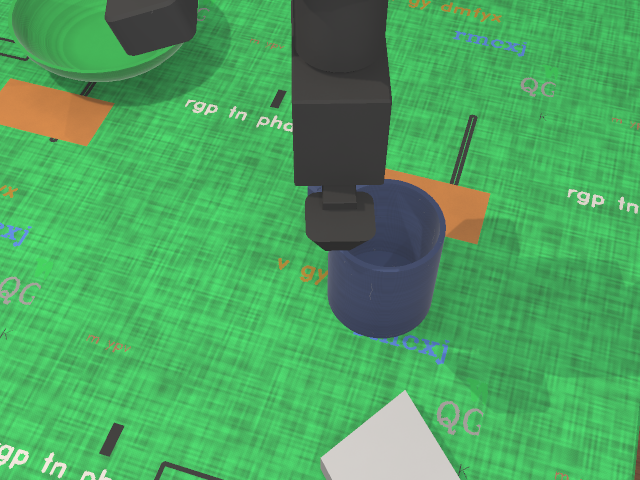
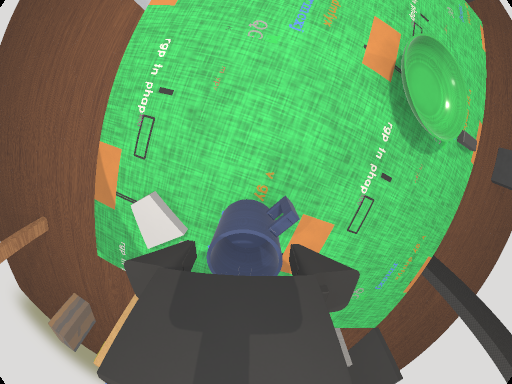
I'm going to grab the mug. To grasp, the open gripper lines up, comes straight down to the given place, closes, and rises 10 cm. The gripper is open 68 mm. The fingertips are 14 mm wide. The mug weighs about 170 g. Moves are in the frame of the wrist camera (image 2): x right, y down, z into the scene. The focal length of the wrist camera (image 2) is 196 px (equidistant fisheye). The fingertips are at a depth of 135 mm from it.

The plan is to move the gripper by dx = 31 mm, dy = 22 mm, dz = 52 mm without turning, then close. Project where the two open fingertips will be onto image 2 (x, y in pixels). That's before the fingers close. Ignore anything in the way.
(242, 256) and (310, 256)

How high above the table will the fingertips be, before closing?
62 mm

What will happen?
It's held firmly, and lifts cleanly.
